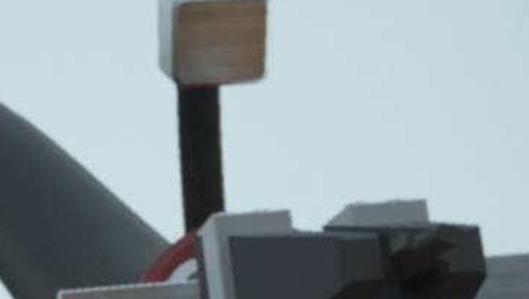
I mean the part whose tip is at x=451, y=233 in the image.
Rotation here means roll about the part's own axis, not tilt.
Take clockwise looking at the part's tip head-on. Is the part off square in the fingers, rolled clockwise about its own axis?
Yes
